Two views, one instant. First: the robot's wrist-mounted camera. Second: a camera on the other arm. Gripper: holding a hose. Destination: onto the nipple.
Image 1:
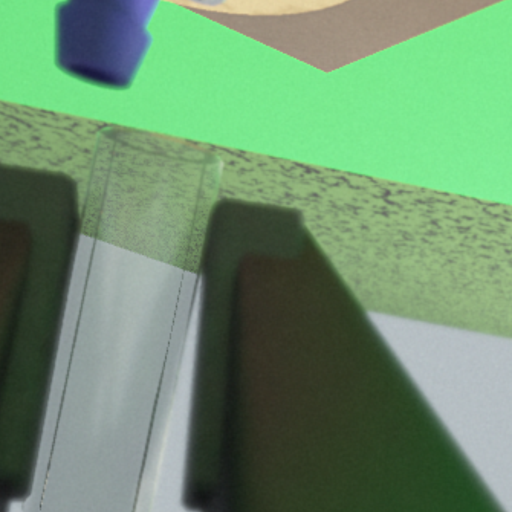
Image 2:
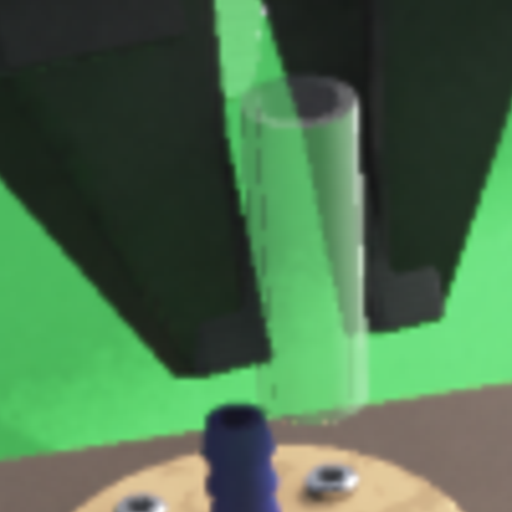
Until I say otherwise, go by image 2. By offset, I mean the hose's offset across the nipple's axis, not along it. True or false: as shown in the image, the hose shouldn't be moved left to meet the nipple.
False

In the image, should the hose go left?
Yes

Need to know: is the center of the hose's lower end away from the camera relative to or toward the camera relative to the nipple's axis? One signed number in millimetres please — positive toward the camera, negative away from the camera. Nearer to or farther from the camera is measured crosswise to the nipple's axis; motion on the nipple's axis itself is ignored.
2.3

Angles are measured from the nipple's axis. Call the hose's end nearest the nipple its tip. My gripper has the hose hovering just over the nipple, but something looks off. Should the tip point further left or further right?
Further right.

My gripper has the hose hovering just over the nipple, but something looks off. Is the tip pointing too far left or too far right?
Too far left.

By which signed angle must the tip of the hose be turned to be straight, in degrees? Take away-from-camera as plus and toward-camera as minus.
-2°

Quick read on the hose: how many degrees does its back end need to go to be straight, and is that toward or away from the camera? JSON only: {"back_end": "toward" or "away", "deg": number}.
{"back_end": "away", "deg": 2}
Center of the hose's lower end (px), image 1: [162, 146]
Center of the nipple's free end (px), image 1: [93, 74]
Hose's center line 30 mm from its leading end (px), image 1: [91, 490]
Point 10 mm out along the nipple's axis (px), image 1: [63, 201]
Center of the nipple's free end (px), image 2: [234, 416]
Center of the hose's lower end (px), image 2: [312, 396]
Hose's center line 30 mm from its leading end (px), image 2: [299, 120]
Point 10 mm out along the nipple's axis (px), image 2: [225, 328]
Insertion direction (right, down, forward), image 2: [0.08, 0.87, 0.48]
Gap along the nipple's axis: 2.8 mm
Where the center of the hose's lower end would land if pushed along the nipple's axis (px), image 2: [314, 421]
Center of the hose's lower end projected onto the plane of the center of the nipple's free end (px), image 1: [169, 114]

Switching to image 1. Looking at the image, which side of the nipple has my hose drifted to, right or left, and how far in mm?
Right, 6.4 mm

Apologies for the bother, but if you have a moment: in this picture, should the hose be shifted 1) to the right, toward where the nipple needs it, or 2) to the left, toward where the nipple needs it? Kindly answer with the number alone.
2

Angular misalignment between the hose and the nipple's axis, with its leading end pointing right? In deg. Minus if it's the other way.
-1

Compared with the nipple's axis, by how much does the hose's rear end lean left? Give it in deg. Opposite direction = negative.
-1
